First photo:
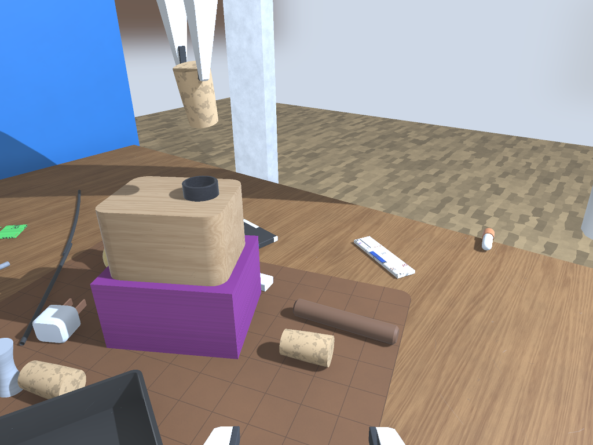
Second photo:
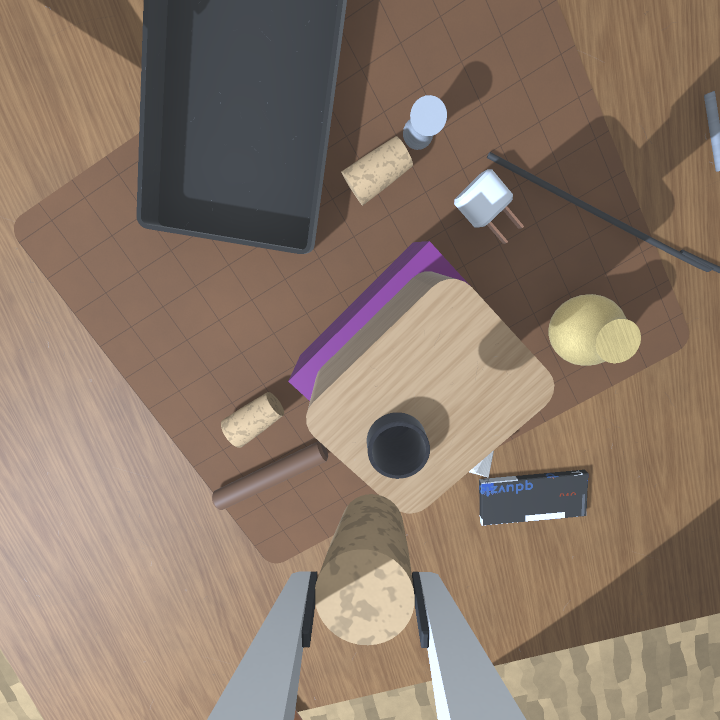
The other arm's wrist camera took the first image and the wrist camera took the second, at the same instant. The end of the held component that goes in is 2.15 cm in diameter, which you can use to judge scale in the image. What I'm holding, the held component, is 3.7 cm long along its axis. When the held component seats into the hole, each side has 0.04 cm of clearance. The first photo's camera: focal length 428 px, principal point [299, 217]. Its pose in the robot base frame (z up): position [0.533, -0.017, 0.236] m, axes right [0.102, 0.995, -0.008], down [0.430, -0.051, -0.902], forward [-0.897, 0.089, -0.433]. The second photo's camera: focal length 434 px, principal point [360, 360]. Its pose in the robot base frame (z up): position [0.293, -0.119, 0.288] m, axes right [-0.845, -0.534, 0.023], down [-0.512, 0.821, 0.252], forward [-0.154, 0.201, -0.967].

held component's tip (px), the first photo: [204, 122]
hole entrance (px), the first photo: [199, 181]
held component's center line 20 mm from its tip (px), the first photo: [197, 92]
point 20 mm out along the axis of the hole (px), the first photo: [196, 155]
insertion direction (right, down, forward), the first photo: [0.01, 0.90, 0.43]
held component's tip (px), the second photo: [372, 523]
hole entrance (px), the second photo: [399, 451]
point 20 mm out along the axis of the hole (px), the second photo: [405, 475]
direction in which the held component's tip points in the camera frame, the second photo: [0.08, -0.08, 0.99]
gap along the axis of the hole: 45.8 mm
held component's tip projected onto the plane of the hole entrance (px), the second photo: [366, 455]
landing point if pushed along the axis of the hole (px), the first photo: [210, 186]
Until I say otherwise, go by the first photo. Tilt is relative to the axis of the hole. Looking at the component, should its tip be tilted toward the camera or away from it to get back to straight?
toward
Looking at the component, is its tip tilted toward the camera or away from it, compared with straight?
away
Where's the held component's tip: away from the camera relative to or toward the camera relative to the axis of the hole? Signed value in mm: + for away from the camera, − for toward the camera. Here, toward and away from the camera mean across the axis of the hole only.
-11.4
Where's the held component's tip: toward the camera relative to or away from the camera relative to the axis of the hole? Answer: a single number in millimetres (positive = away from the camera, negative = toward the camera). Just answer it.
-11.4
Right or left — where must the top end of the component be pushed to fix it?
It must be pushed to the right.
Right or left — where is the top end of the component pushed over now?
It is pushed over to the left.
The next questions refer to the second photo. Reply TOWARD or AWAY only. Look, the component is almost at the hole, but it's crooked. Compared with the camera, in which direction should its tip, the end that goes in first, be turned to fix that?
TOWARD
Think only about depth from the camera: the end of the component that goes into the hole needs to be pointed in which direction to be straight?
Toward the camera
